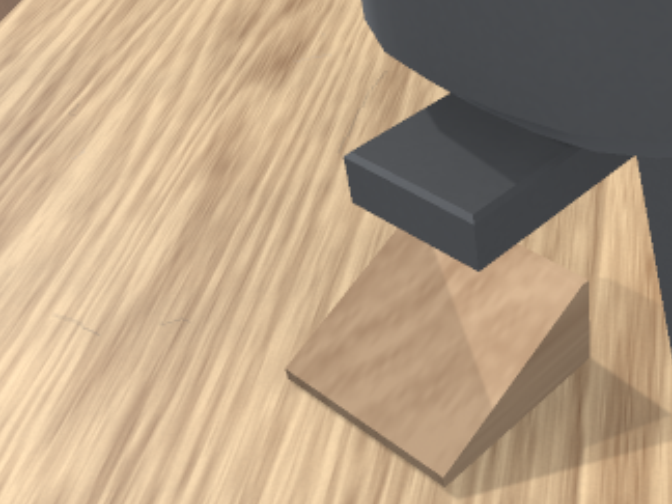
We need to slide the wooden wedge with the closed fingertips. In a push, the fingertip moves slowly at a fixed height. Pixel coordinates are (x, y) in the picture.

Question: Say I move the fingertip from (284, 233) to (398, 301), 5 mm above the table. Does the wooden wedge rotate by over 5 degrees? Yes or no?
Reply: No

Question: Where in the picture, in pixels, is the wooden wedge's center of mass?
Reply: (455, 327)

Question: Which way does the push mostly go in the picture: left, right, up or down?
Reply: right
